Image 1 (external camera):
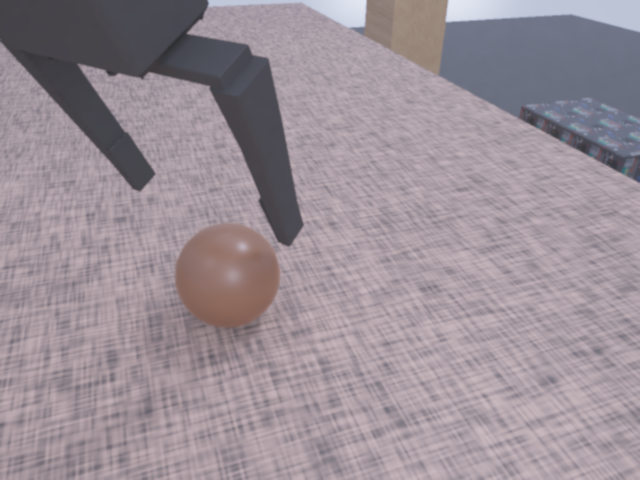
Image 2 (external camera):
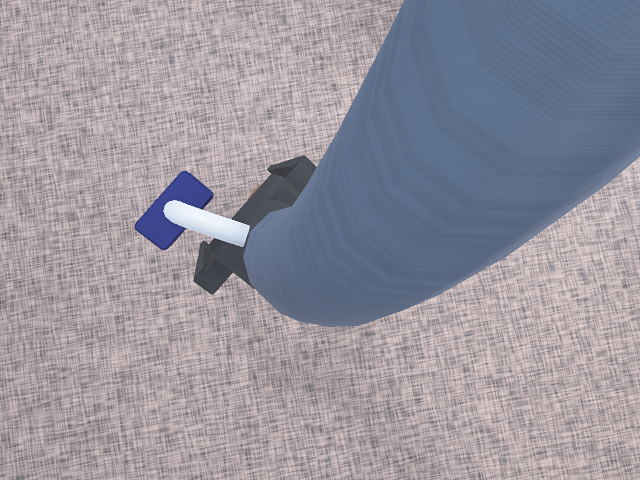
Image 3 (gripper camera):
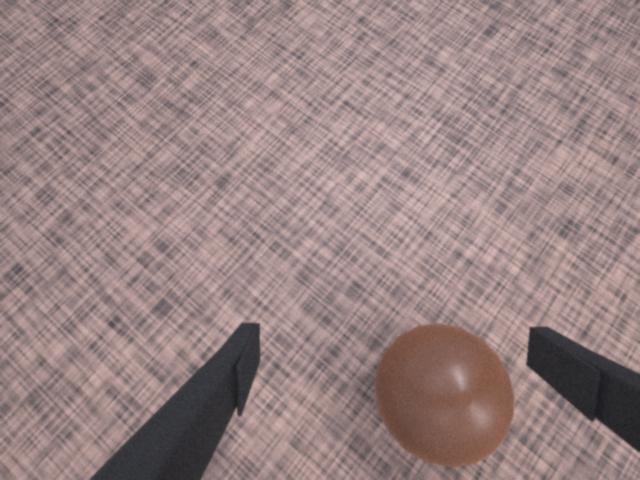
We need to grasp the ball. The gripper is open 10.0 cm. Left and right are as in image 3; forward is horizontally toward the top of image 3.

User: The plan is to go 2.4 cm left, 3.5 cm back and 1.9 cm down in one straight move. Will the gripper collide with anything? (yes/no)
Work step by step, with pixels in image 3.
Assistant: Path of the gripper's tip: (393, 343) to (329, 435)
Height above the table: 5.5 cm to 3.5 cm
After 1.2 cm, a finger hits the ball at (507, 389).
Answer: yes
